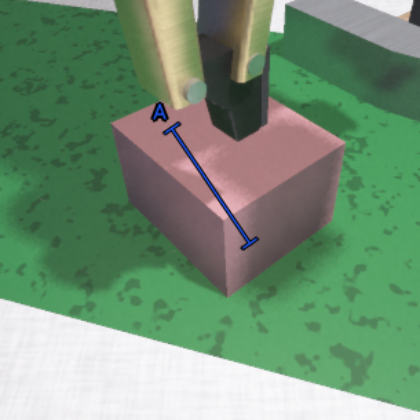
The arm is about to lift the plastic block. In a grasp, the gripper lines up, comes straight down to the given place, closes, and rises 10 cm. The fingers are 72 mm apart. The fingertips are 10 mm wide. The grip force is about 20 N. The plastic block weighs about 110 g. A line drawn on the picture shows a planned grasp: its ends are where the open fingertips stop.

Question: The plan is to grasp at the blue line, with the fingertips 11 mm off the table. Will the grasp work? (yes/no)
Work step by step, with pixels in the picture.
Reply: Open fingertips: (171, 128) and (249, 243)
Way in: a finger hits the plastic block at (266, 186).
Answer: no
